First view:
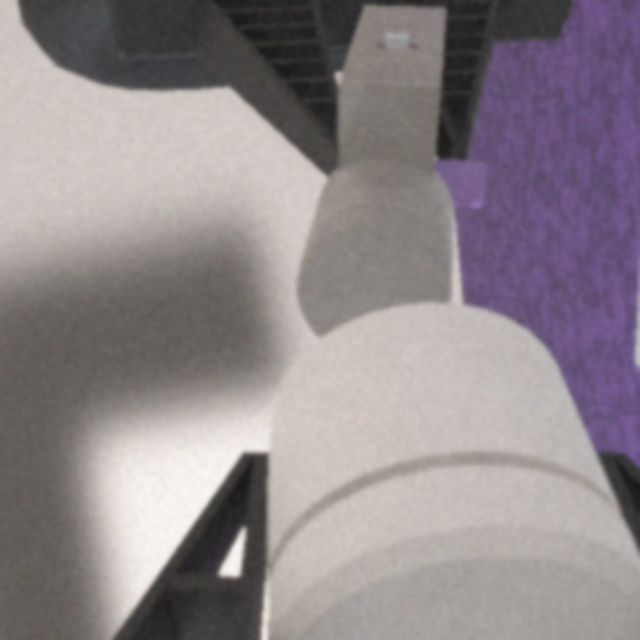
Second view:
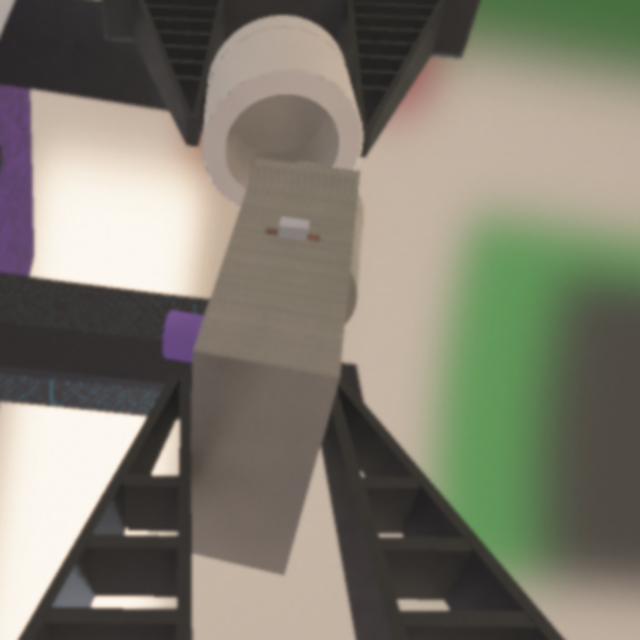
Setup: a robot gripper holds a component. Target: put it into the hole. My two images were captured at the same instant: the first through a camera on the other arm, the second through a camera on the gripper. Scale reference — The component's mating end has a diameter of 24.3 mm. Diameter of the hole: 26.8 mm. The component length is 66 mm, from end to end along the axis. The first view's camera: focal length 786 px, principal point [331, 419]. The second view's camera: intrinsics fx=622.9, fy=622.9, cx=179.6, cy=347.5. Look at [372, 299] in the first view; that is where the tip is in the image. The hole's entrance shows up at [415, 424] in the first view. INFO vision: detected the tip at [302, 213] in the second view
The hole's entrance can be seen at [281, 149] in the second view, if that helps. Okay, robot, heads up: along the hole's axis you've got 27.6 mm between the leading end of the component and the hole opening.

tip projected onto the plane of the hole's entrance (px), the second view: [294, 146]
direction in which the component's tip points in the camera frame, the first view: [-0.12, 0.67, -0.73]
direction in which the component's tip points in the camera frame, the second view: [0.25, -0.70, 0.67]
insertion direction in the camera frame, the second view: [0.07, -0.72, 0.69]
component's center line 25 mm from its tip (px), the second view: [286, 290]
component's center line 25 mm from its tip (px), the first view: [384, 220]

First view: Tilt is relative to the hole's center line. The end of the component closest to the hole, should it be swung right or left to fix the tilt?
It should be swung right.

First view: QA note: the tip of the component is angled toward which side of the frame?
Left
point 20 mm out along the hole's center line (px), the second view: [285, 196]
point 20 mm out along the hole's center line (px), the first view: [397, 333]

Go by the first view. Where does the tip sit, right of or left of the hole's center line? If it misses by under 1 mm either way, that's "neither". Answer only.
left

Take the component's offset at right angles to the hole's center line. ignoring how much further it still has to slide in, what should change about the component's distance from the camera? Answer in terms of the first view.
make it farther

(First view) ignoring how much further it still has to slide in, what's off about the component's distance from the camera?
it's too close
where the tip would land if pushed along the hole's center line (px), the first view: [392, 420]

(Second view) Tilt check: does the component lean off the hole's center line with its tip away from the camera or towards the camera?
away
